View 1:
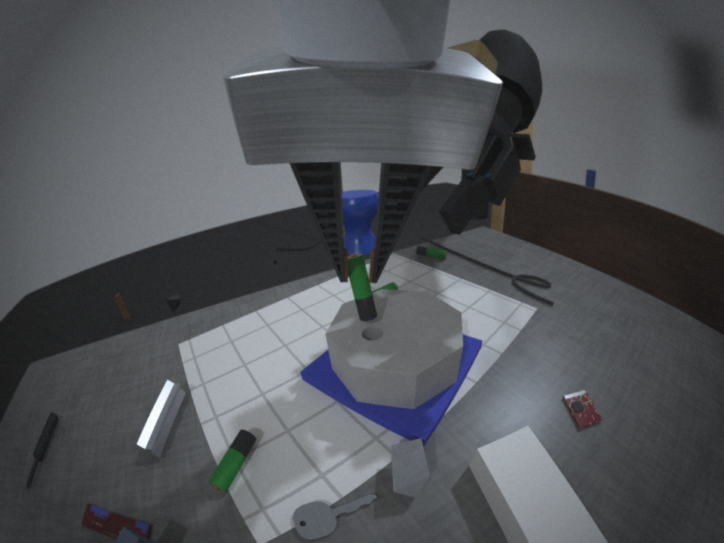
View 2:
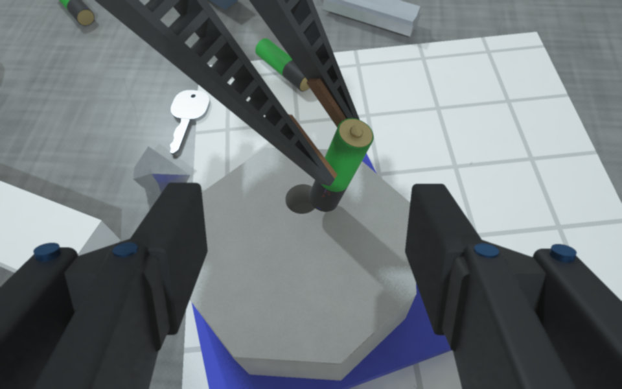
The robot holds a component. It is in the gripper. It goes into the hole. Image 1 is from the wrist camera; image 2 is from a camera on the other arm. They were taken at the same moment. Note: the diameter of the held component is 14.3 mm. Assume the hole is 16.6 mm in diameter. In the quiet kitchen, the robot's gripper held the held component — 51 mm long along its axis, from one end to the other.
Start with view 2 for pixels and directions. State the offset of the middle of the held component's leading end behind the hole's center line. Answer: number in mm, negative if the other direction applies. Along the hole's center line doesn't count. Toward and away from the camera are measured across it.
-5.4
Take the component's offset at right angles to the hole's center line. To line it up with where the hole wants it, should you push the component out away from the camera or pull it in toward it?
Push out
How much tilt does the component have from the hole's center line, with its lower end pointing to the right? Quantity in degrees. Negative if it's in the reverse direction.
-16
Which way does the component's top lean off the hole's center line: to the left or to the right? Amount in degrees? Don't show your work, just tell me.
16° right
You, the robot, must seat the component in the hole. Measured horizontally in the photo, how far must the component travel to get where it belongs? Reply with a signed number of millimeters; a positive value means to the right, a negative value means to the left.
-10.0 mm
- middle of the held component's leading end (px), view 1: (368, 317)
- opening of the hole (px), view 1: (372, 333)
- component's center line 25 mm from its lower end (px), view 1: (361, 287)
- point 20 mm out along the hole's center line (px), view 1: (370, 312)
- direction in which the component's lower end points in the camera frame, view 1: [0.23, 0.95, 0.22]
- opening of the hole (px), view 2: (302, 198)
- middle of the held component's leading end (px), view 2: (323, 198)
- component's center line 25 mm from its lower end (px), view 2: (338, 169)
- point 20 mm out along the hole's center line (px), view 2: (299, 176)
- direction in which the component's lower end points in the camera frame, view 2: [-0.22, 0.50, 0.84]
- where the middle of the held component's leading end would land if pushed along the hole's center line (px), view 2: (324, 206)
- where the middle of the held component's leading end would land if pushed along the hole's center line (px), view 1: (369, 325)
